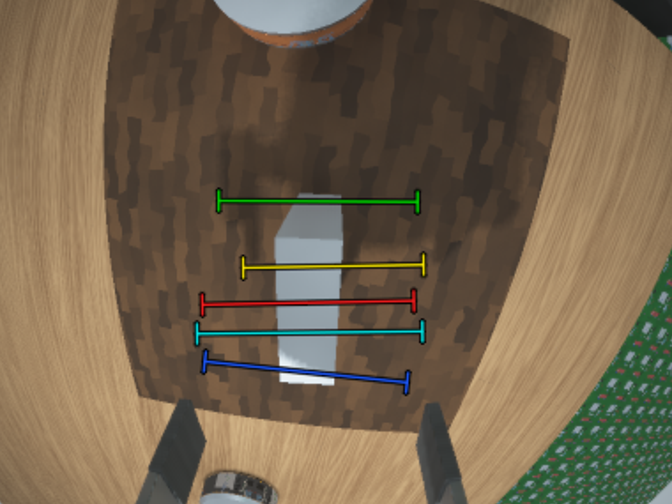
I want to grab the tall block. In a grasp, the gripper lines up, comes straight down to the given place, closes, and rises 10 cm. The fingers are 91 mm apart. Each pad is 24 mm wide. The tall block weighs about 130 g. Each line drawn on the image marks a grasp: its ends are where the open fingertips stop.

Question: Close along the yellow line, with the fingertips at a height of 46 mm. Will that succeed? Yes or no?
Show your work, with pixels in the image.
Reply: Open fingertips: (243, 267) and (423, 264)
Way in: clear.
The fingers overlap it by 40 mm from their tips.
Width at the pads: 29 mm
Once gripped, the pads press on it head-on.
Weight: about 130 g
Center of mass: (313, 276), 7 mm horizontally from the middle of where it's gripped
The pads can hold that.
Answer: Yes
